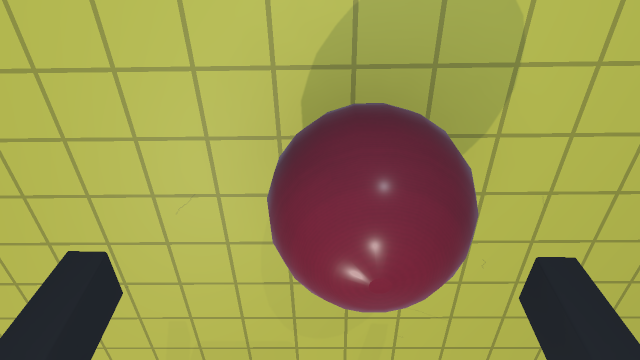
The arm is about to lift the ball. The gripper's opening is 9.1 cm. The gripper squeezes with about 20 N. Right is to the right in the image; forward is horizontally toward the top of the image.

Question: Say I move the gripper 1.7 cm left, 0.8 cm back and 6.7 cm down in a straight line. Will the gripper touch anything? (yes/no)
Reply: yes
